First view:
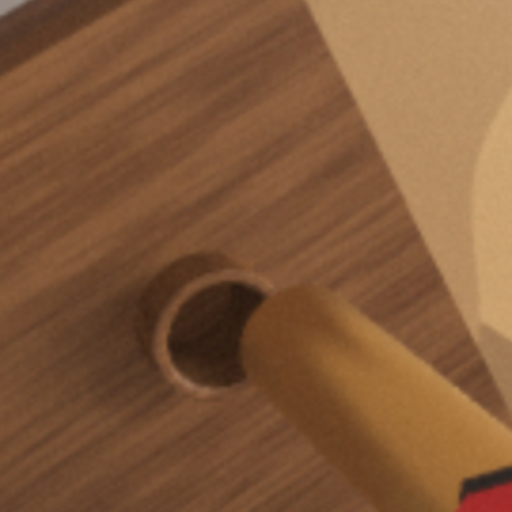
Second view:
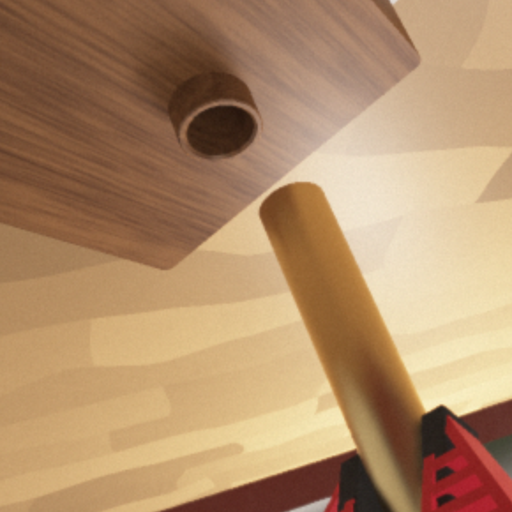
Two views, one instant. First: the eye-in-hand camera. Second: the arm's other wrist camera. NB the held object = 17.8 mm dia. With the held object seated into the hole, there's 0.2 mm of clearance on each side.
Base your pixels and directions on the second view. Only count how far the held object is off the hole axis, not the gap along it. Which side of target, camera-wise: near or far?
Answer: Far.

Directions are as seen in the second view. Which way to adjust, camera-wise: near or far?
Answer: Near.

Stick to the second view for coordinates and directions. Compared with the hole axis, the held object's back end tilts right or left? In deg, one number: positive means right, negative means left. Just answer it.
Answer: 1

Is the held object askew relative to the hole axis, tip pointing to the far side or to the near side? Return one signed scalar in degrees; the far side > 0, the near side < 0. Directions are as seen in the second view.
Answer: 1

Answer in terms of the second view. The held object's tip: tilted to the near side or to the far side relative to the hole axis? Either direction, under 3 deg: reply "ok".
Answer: ok
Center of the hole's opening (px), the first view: (224, 338)
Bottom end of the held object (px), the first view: (300, 343)
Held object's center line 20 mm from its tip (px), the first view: (358, 395)
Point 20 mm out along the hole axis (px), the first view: (271, 386)
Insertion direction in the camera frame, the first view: [-0.54, -0.39, 0.75]
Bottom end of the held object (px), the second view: (292, 205)
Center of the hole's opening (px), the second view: (221, 133)
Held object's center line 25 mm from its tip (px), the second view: (327, 285)
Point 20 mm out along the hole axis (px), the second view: (244, 192)
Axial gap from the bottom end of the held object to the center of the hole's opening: 28.0 mm
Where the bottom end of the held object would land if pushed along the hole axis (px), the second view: (257, 123)
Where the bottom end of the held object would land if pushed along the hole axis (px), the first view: (230, 279)

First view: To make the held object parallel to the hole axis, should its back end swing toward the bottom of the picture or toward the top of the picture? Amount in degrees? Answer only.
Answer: Down, 1 deg
